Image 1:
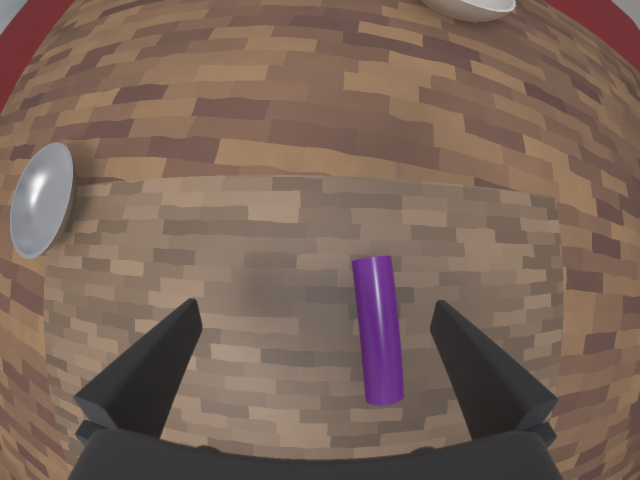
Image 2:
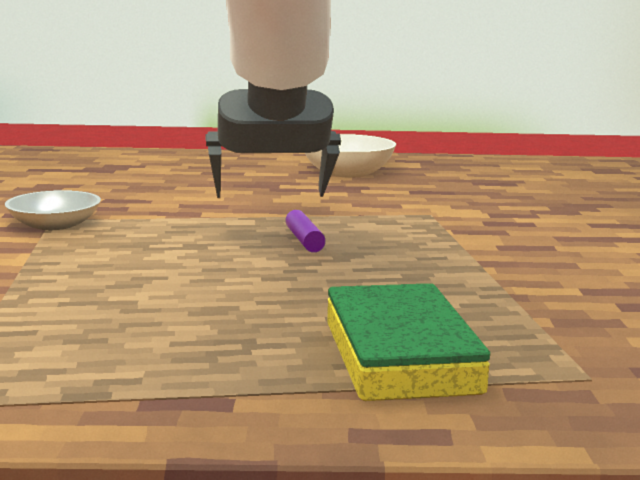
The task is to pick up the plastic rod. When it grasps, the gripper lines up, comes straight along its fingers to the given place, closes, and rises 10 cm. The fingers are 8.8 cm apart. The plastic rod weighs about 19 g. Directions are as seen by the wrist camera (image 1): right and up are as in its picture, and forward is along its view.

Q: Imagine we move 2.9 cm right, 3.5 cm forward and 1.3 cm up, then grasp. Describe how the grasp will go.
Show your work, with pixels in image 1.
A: Open fingertips: (284, 270) and (458, 269)
Their height above the table: 1.1 cm
Way in: clear.
The fingers overlap it by 1.4 cm from their tips.
Width at the pads: 1.9 cm
Once gripped, the pads press on it about 5° from head-on.
Weight: about 19 g
Center of mass: (379, 331)
The pads can hold that.
Answer: It's held firmly, and lifts cleanly.

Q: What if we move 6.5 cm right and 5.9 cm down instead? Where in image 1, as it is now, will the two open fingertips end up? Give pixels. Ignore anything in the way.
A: (366, 445) and (529, 411)

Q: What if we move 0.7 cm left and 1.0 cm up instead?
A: (182, 285) and (417, 289)
